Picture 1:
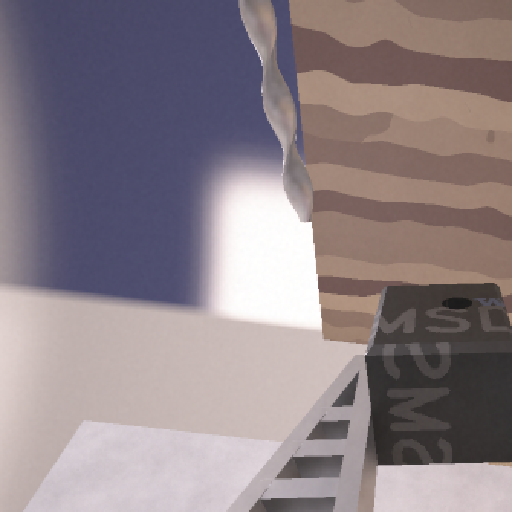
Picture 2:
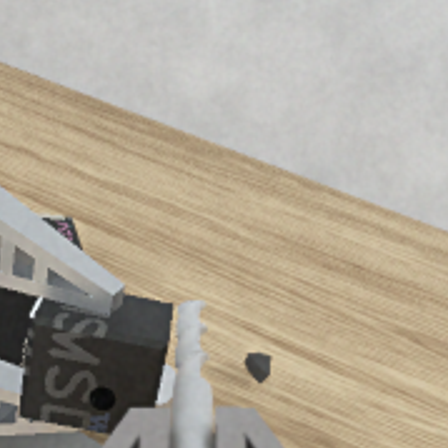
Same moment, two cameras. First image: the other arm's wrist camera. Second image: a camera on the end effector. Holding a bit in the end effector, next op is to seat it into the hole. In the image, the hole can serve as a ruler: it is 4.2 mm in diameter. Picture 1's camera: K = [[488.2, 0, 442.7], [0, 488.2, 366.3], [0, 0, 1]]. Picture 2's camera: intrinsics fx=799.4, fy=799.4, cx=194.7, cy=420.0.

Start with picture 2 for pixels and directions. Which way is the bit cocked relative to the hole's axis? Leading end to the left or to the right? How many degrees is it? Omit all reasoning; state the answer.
1° left

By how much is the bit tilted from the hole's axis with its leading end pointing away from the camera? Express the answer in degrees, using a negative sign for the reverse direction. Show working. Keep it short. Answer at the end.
If it were straight, the bit would be seen about 21° from end-on
It's seen about 17° from end-on
Its rear end leans 21 - 17 = 4° nearer to the camera, so its leading end points further from the camera
Final answer: 4

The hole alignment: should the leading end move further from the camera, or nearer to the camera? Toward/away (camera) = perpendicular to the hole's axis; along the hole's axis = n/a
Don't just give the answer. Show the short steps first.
Picture 2: leading end at (191, 306), hole at (102, 398)
Picture 1: leading end at (305, 220), hole at (457, 303)
Let g be the gap along the axis, d the offset away from picture 2's camera, and s the offset to the right in picture 2
s ≈ 10.2 mm
In picture 2 it looks -14.9 mm out along the axis: 0.48 g + 0.88 d - 0.08 s = -14.9
In picture 1 it looks 12.2 mm out along the axis: 0.92 g + 0.02 d + 0.38 s = 12.2
Solving: g = 9.5 mm, d = -21.2 mm
Final answer: further
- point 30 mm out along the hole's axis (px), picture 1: (454, 38)
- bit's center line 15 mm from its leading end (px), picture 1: (278, 102)
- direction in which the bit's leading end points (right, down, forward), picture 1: [0.10, 0.87, 0.49]
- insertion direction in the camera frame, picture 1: [0.02, 0.87, 0.50]
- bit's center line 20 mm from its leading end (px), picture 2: (192, 359)
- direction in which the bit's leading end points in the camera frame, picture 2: [-0.01, -0.42, 0.91]
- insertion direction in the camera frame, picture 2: [0.02, -0.48, 0.87]
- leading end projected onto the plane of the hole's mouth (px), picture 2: (193, 283)
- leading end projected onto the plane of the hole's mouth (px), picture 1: (315, 282)
